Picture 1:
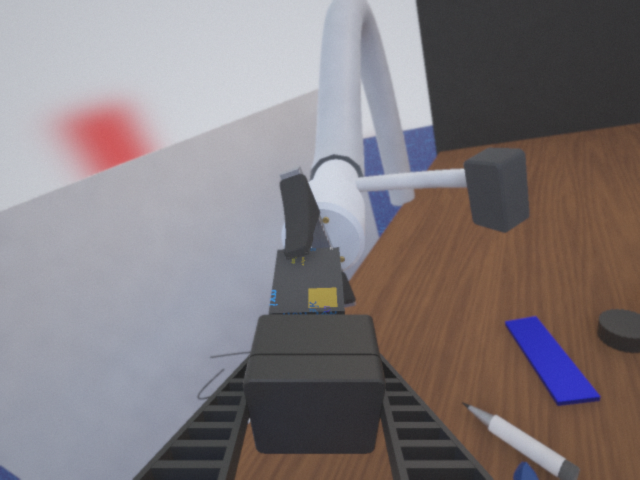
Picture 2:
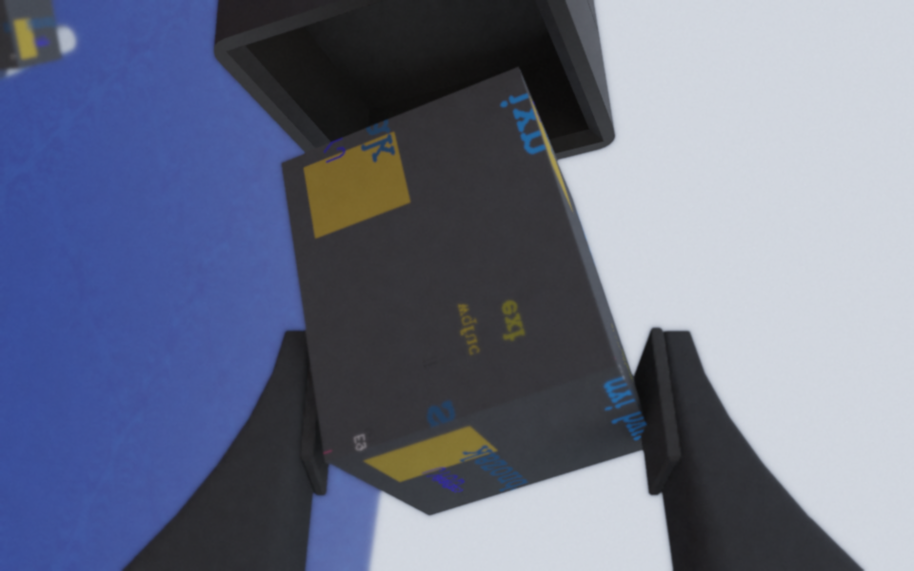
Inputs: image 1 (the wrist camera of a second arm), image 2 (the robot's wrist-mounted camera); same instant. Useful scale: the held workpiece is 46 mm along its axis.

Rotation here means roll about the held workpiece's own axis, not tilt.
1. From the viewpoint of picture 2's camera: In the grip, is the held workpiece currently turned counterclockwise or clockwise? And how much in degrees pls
19° counterclockwise
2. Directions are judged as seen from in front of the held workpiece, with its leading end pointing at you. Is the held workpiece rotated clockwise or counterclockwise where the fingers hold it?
clockwise
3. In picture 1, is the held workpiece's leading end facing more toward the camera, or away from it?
toward
